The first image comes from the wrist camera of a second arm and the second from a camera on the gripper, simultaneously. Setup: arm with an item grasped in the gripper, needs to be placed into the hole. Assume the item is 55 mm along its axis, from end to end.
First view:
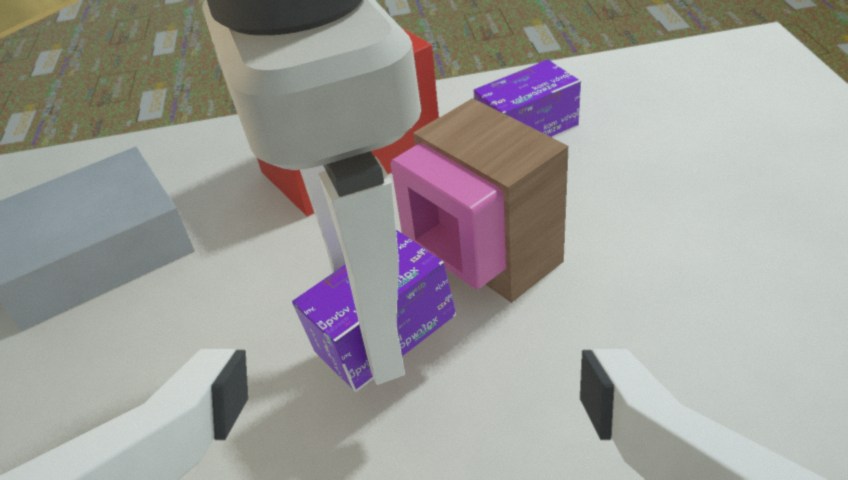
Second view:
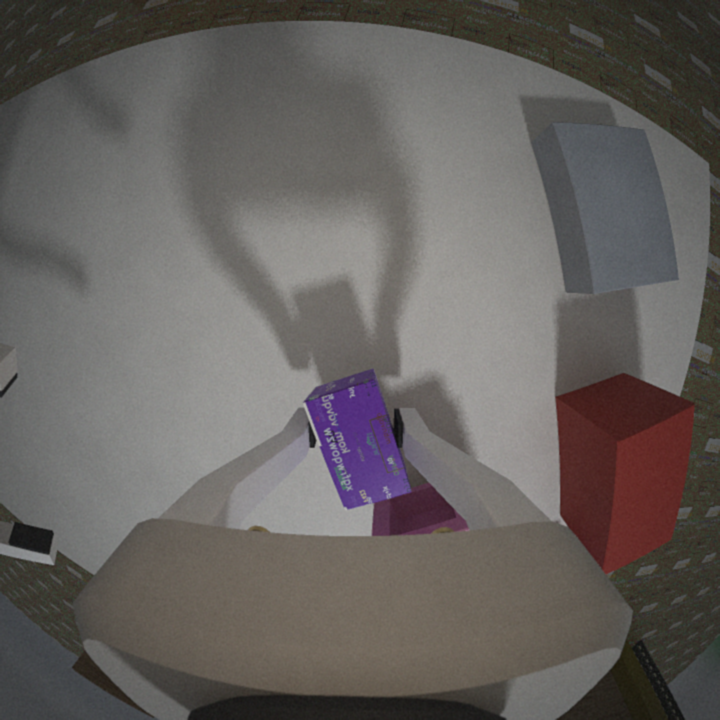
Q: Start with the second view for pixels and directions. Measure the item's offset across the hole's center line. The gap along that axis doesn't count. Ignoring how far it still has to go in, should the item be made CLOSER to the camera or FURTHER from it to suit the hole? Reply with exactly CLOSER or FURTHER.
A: CLOSER

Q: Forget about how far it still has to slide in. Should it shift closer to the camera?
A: Yes

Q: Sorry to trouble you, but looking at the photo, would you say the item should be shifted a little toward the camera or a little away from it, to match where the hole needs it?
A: toward

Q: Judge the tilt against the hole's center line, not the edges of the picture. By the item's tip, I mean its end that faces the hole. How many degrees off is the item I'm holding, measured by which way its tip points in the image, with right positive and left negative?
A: -3°

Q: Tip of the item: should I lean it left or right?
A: Right.

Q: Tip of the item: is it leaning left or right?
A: Left.

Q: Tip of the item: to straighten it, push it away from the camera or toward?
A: Away

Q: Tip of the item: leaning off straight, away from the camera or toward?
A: Toward

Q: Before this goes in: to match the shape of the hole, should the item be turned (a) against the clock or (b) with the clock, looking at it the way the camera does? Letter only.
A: b

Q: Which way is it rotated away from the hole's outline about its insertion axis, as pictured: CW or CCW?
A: CCW

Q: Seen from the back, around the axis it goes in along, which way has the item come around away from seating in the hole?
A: Counterclockwise

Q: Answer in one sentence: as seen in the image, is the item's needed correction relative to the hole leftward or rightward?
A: Its needed correction is rightward.

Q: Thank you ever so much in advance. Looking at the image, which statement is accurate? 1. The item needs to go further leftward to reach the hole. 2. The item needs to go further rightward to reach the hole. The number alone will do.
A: 2
